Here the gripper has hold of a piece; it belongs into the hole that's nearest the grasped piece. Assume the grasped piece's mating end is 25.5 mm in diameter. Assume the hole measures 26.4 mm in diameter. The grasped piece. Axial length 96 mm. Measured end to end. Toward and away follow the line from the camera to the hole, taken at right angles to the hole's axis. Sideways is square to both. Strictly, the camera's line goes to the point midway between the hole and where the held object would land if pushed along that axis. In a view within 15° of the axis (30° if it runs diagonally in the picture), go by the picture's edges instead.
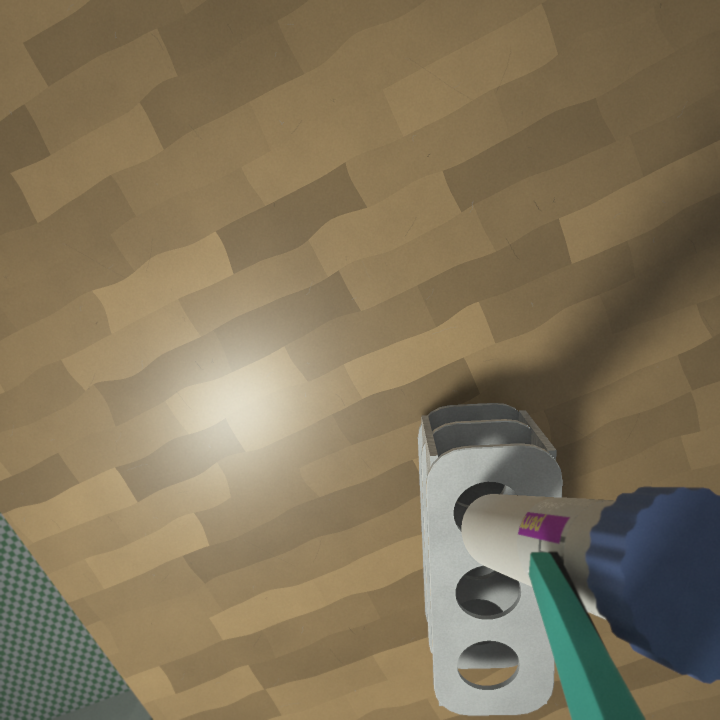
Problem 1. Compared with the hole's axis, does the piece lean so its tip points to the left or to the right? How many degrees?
19° left
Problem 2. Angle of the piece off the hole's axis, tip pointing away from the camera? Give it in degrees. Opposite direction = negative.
25
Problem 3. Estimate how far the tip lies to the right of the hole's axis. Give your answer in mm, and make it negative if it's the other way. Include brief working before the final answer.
Tip at [494, 530], hole at [488, 512]
Gap along the axis ≈ 11.5 mm
Pushed straight in, it lands at [487, 512]
Its miss has a component of 0.0 px to the left
Scale that way ≈ 2.63 px/mm
Offset = 0.0 / 2.63 = 0.0 mm
Answer: 0.0
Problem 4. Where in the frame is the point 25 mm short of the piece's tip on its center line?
[525, 537]
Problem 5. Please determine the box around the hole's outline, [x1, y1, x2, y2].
[453, 481, 522, 541]
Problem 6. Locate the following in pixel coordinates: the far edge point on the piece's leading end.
[510, 560]
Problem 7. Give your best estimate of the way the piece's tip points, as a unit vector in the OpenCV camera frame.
[-0.12, 0.24, 0.96]
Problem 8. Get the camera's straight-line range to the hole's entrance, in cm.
20.5 cm
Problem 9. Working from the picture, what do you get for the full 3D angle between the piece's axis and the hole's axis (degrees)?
31
